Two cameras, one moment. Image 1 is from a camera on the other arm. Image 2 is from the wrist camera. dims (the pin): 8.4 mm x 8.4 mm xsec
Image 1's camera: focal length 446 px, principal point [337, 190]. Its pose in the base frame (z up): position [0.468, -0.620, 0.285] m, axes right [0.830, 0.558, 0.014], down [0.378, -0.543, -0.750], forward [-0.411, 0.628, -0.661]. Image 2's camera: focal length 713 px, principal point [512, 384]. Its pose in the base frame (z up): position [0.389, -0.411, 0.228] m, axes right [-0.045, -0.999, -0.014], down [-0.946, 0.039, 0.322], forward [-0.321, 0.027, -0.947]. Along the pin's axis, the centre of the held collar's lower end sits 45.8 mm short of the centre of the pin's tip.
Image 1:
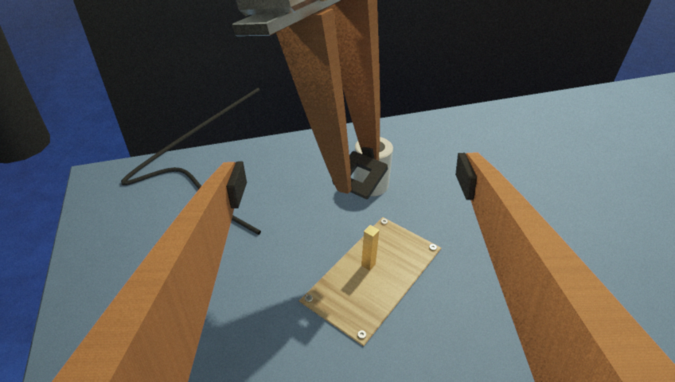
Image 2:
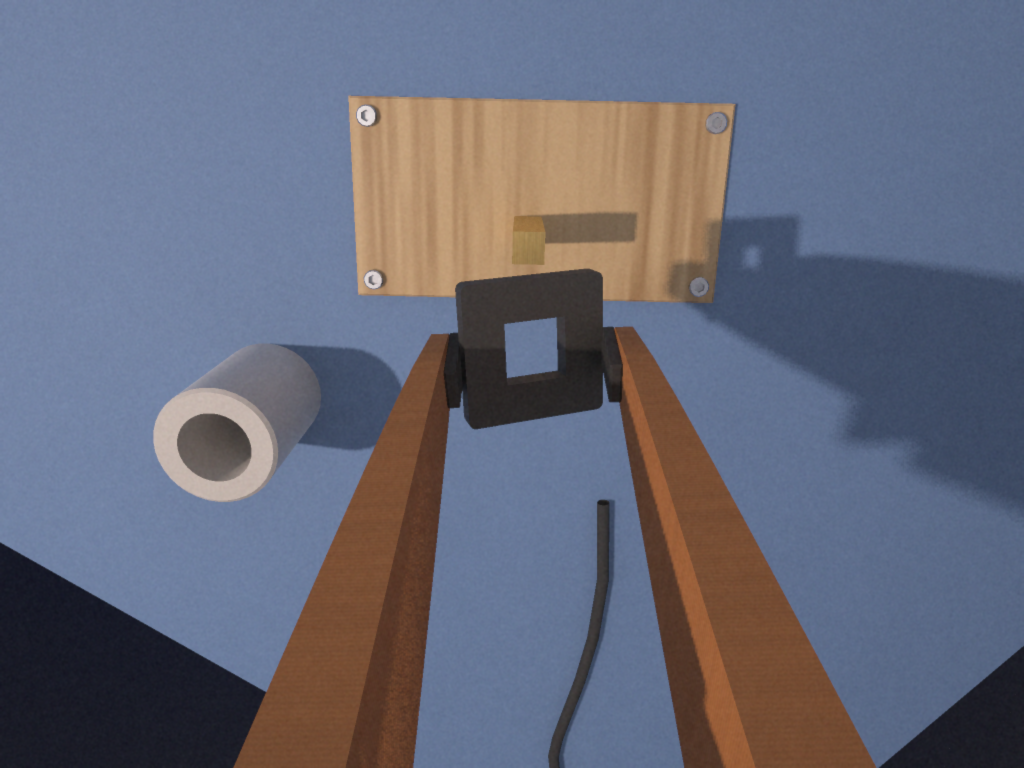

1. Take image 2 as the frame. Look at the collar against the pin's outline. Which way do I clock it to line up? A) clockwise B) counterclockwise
A
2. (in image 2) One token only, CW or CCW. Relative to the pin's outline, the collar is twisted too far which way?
CCW
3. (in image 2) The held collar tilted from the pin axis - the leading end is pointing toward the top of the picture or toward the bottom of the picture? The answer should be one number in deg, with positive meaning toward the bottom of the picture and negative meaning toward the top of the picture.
0
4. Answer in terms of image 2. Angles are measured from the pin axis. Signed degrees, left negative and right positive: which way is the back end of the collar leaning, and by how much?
+19°
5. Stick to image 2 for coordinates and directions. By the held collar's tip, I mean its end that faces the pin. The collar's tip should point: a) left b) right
b
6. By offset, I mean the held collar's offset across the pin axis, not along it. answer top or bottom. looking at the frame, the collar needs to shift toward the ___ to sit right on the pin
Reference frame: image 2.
top
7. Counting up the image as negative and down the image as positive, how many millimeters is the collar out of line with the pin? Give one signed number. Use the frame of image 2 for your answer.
+13.1 mm
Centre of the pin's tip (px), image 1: [371, 230]
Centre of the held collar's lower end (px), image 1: [360, 176]
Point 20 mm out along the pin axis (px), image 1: [373, 211]
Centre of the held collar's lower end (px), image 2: [528, 345]
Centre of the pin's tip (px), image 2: [528, 248]
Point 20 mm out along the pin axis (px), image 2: [529, 260]
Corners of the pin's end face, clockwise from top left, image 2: [512, 231], [545, 232], [544, 264], [512, 264]
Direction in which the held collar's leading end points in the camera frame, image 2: [-0.32, -0.30, 0.90]
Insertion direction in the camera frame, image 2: [0.01, -0.32, 0.95]
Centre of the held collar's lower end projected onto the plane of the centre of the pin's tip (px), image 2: [526, 298]
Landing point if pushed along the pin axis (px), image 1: [357, 222]
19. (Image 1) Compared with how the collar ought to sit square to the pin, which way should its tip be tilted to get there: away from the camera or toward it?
Toward it
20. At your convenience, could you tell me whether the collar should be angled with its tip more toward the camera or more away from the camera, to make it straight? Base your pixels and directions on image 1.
Toward
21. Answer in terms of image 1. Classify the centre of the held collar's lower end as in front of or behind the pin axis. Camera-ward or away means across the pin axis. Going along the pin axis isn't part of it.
Behind
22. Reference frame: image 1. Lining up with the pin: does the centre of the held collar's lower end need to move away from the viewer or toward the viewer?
Toward
